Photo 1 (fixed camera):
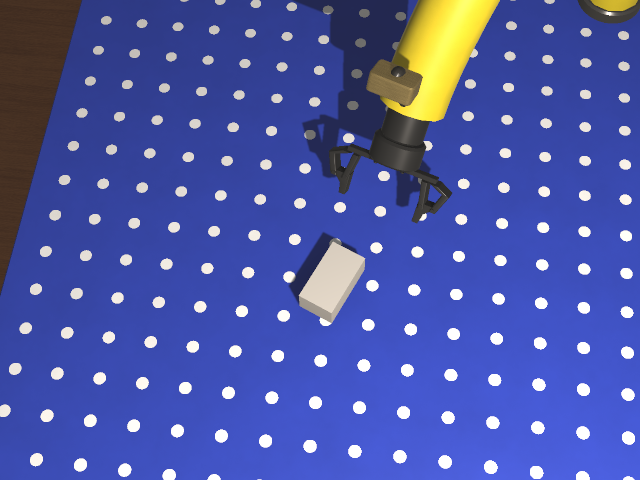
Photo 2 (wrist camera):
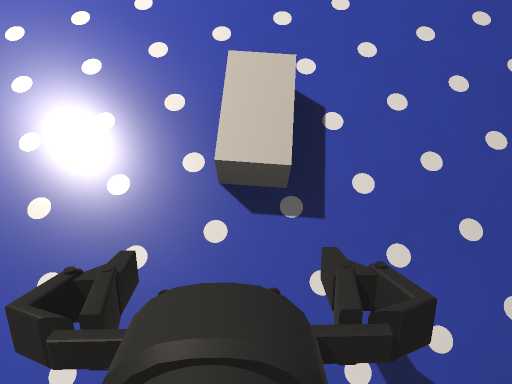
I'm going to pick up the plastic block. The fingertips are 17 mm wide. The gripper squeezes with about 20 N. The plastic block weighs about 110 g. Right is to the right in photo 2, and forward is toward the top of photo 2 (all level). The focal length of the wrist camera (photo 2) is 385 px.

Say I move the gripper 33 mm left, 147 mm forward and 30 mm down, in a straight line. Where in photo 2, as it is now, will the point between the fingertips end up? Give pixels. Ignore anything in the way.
(190, 63)

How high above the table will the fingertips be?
20 mm

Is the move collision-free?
No.

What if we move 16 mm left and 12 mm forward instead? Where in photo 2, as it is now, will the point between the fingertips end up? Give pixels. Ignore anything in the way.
(197, 240)

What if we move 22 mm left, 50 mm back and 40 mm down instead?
(188, 376)

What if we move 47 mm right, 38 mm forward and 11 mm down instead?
(318, 200)

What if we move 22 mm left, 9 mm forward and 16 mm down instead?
(189, 253)

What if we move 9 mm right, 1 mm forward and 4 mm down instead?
(247, 265)

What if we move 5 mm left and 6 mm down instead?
(219, 267)

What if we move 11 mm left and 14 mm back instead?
(205, 294)

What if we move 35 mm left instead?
(157, 264)
